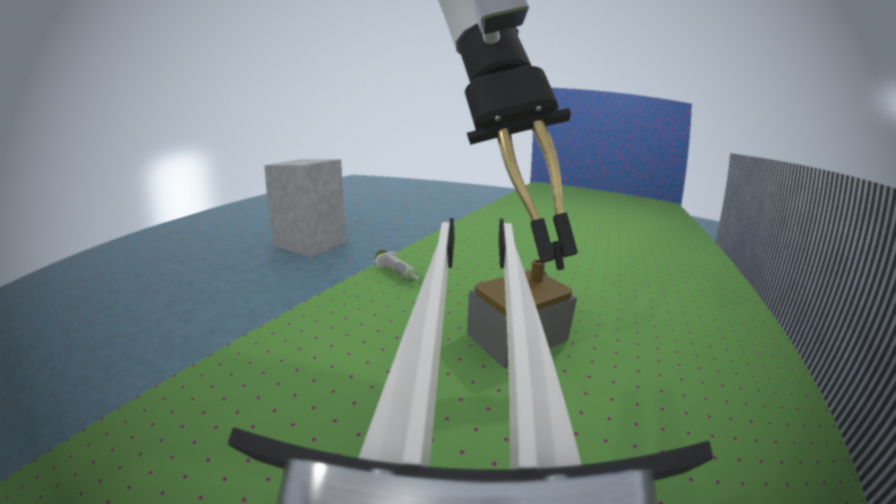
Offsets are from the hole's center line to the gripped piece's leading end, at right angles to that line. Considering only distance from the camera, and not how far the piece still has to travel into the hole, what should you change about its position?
Move it farther from the camera

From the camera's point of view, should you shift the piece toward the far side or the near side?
The far side

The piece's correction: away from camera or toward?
Away from the camera.

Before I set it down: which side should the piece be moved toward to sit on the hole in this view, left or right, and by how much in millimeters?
Left, 18.7 millimeters

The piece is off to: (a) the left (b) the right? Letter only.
b

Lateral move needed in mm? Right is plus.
-18.7 mm

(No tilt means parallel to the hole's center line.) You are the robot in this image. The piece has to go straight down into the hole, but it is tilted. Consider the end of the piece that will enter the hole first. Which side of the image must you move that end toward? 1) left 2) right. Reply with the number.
1

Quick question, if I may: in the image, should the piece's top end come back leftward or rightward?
It should come back 17° rightward.
